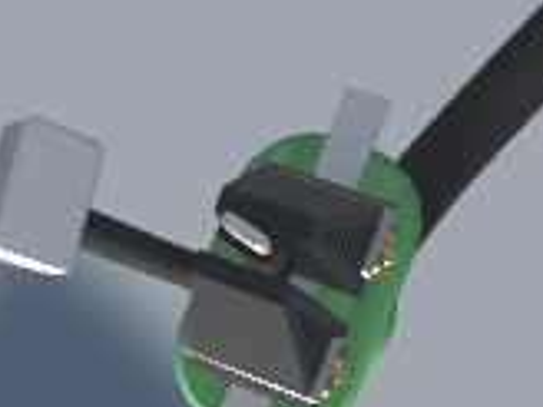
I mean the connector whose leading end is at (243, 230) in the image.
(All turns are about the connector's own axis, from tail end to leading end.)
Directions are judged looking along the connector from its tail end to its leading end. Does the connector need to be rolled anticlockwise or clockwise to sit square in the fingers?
clockwise
